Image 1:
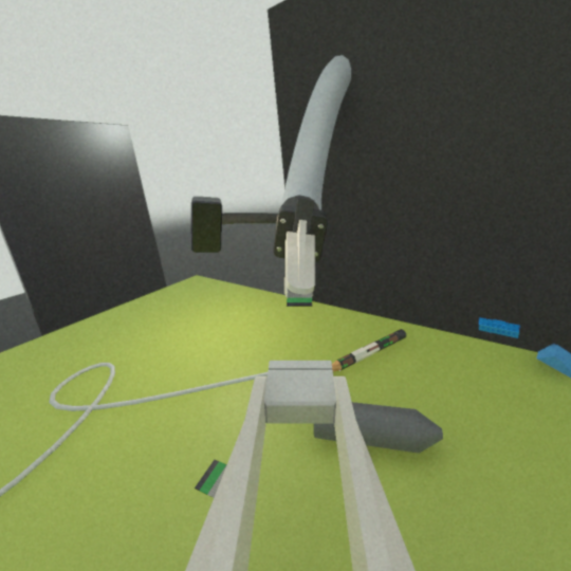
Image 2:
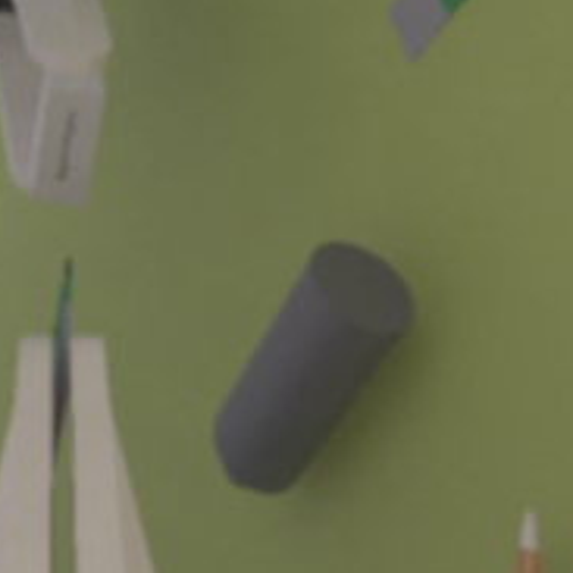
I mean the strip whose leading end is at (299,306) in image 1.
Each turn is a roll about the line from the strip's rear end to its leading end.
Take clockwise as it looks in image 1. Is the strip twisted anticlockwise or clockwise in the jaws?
anticlockwise

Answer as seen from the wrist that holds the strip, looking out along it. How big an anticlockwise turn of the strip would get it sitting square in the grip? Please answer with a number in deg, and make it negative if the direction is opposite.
9

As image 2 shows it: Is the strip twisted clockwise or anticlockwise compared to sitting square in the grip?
clockwise
